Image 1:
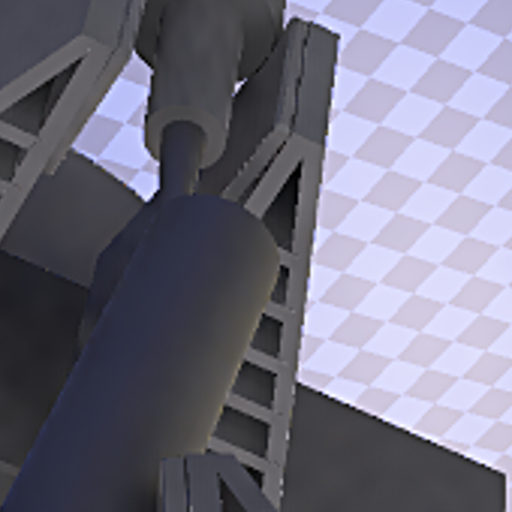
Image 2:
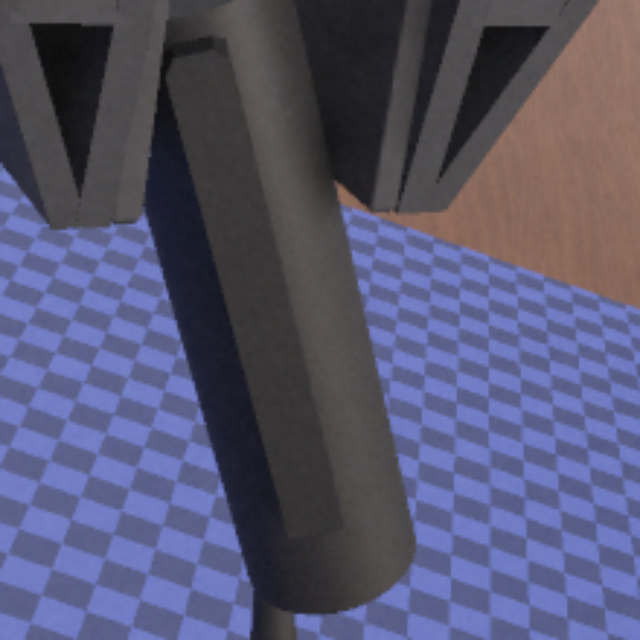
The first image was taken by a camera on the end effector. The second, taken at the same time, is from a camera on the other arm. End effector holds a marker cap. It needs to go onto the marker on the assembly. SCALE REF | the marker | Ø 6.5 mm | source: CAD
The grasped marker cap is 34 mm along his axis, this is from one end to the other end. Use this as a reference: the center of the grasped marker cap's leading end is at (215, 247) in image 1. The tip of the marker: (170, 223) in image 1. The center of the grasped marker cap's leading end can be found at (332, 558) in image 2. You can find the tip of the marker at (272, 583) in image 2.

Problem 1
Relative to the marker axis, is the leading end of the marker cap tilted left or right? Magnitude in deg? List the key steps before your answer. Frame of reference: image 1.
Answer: Leading end at (215, 247)
20 mm back along its center line: (110, 469)
If it were straight, that would be at (183, 489)
The difference has a component of 75.6 px left
At about 17.66 px/mm, that's 75.6 / 17.66 = 4.3 mm
Its tail end leans asin(4.3 / 20) = 12° that way, so its leading end points right
So: 12° right

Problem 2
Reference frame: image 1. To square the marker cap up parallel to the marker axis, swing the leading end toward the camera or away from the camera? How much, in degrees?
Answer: 0°

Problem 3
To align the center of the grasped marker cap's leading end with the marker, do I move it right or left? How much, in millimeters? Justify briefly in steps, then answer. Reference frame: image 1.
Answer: Leading end at (215, 247), marker at (170, 223)
Gap along the axis ≈ 1.0 mm
Pushed straight on, it lands at (216, 236)
Its miss has a component of 48.1 px right
Scale that way ≈ 15.14 px/mm
Offset = 48.1 / 15.14 = 3.2 mm
So: 3.2 mm left

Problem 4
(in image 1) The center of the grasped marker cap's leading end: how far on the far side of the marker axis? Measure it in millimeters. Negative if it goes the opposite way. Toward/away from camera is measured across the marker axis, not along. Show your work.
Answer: Image 1: leading end at (215, 247), marker at (170, 223)
Image 2: leading end at (332, 558), marker at (272, 583)
Let g be the gap along the axis, d the offset away from image 1's camera, and s the offset to the right in image 1
s ≈ 3.2 mm
In image 1 it looks 1.0 mm out along the axis: 0.67 g + 0.75 d - 0.01 s = 1.0
In image 2 it looks 1.2 mm out along the axis: 0.8 g - 0.56 d + 0.2 s = 1.2
Solving: g = 1.0 mm, d = 0.5 mm
So: +0.5
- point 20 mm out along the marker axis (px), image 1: (131, 459)
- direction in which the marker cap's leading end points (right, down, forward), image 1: [0.32, -0.43, 0.84]
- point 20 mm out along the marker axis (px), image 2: (269, 240)
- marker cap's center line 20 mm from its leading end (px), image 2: (250, 237)
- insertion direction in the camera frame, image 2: [0.01, 0.92, 0.40]
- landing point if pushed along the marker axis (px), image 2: (332, 575)

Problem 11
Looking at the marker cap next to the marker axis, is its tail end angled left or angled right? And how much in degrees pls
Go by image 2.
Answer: 12° left

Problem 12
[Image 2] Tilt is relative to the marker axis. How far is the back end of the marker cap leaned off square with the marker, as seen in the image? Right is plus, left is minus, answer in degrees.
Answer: -12°
